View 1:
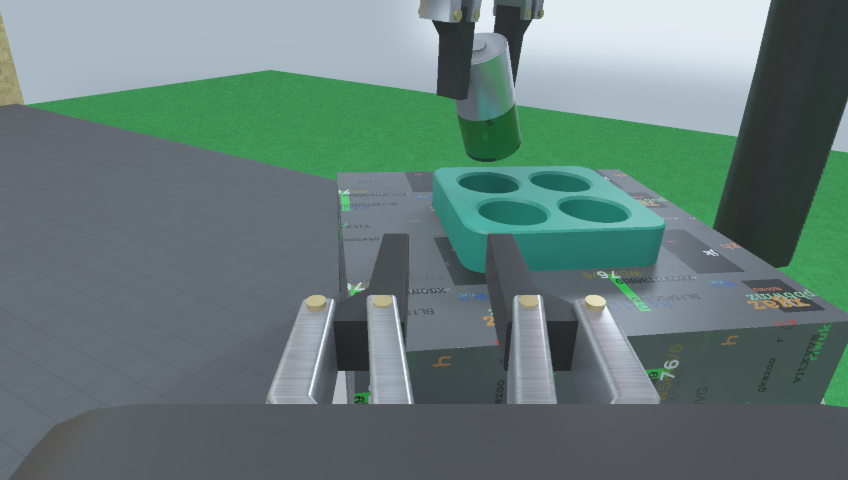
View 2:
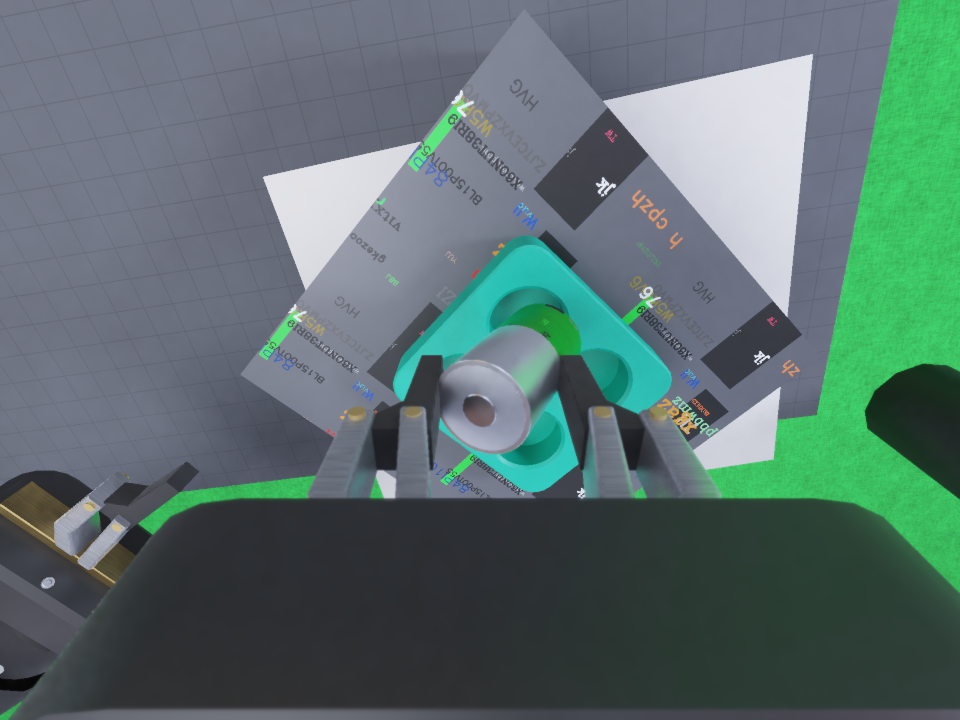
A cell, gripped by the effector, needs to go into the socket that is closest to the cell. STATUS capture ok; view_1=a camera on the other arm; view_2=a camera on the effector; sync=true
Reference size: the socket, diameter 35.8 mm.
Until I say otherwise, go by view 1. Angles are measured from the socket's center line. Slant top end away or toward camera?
away
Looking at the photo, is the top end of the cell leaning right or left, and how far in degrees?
Left, 13.0°
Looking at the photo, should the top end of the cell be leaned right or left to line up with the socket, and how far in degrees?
Right, 13.0°
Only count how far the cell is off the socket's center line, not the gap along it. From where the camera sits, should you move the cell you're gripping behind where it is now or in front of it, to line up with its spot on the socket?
In front
